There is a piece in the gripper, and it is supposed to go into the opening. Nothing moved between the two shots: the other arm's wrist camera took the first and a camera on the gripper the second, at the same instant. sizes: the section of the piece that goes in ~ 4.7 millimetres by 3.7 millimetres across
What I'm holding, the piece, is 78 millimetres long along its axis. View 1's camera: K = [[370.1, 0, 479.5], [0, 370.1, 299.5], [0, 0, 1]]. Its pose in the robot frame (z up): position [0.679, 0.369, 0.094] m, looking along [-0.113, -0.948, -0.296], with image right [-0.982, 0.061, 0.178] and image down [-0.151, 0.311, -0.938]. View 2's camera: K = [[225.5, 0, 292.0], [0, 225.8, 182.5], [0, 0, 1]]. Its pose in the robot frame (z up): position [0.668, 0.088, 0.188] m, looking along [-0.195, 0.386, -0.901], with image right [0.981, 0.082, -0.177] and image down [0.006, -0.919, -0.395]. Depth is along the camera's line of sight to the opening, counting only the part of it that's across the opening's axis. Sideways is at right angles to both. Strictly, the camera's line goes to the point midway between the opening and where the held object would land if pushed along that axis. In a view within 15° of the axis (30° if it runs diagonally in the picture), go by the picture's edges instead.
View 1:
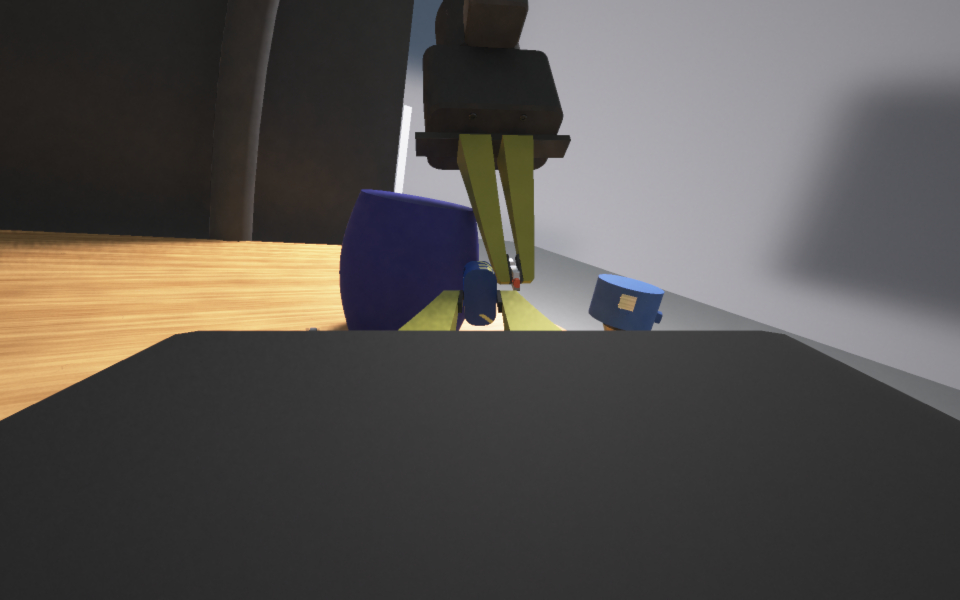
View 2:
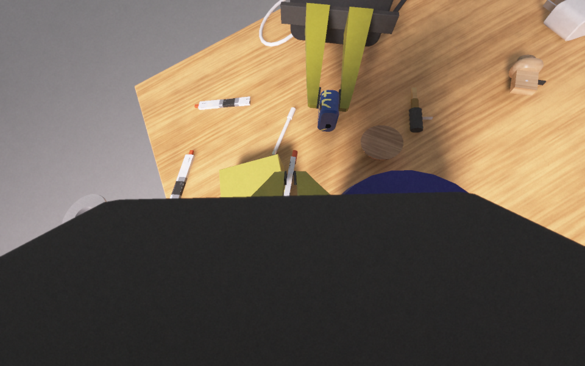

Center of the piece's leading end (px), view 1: (517, 283)
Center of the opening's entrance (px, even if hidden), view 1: (476, 294)
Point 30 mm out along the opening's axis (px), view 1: (473, 279)
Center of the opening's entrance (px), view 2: (327, 126)
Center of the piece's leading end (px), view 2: (294, 151)
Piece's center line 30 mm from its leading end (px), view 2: (287, 189)
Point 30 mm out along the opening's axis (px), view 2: (326, 160)
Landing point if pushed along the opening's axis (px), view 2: (297, 125)
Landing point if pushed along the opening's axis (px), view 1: (525, 296)
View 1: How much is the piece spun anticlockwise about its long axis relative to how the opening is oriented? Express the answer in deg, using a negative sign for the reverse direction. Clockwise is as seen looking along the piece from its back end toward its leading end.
-1.8
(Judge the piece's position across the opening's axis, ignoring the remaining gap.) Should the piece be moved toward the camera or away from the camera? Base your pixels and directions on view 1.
toward the camera
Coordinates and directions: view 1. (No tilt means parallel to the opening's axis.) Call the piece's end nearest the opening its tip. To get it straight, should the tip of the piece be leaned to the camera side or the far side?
Lean it 6.4° to the far side.
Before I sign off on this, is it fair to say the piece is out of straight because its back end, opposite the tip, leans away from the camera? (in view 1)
Yes
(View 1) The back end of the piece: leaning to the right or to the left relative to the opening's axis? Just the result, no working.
Right
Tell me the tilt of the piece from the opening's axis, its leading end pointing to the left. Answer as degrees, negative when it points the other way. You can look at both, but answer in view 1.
+2.7
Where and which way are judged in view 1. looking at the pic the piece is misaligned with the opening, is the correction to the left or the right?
to the left
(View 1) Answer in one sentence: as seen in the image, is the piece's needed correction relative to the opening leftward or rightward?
Its needed correction is leftward.
